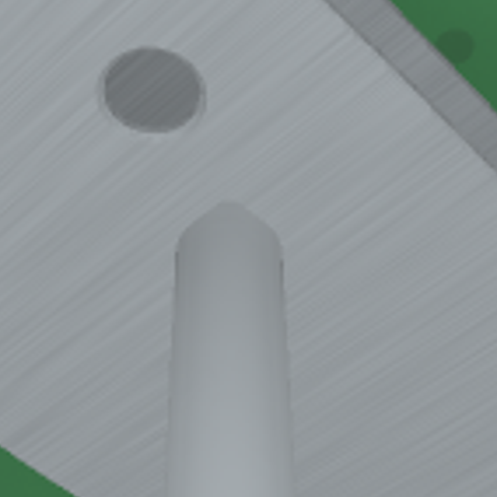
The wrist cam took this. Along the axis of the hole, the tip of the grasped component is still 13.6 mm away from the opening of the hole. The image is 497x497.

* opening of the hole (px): (151, 96)
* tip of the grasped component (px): (228, 215)
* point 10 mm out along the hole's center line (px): (140, 161)
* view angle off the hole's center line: 31.5°
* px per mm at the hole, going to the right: 11.6
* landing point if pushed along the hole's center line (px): (234, 121)
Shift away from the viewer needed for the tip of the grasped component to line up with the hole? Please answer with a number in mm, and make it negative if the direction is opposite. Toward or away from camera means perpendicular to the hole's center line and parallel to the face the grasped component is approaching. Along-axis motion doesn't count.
-1.6
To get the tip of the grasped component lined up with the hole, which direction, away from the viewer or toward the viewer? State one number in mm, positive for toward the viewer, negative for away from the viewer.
1.6
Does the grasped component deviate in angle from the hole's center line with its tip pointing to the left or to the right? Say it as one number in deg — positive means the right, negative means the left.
-2.2
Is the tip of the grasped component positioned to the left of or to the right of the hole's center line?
right
